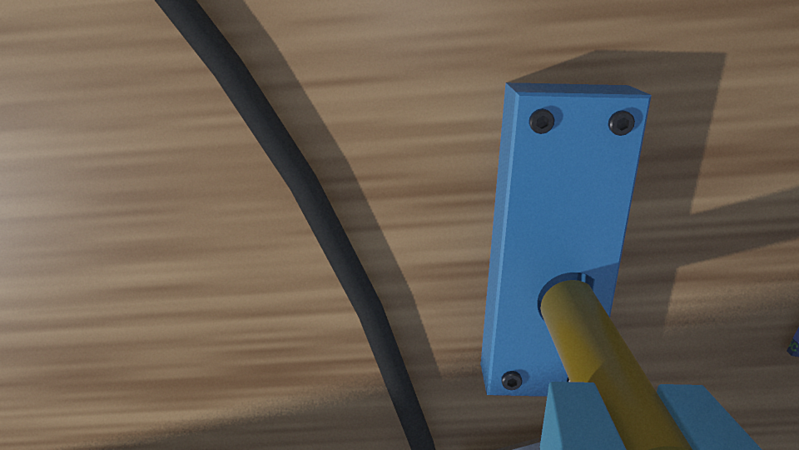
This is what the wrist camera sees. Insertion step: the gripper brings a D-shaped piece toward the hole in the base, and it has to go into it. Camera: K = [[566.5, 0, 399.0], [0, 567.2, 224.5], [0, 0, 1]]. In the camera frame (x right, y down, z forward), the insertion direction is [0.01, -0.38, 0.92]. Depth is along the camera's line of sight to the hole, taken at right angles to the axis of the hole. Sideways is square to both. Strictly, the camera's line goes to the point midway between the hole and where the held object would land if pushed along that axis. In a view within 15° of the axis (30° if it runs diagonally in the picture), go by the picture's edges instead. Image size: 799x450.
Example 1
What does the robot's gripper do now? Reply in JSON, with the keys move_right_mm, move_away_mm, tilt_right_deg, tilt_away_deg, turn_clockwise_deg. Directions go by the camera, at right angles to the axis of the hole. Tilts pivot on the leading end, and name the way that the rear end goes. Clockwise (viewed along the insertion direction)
{"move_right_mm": 0.6, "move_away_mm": 0.5, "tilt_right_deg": 0, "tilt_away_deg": 0, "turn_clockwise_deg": 0}
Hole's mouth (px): (570, 301)
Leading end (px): (569, 305)
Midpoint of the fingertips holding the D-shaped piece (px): (619, 418)
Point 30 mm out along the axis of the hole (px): (614, 385)
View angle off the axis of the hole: 34°
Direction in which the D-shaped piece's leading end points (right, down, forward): [0.01, -0.38, 0.93]
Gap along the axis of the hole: 0.002 m
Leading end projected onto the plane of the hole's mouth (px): (567, 300)
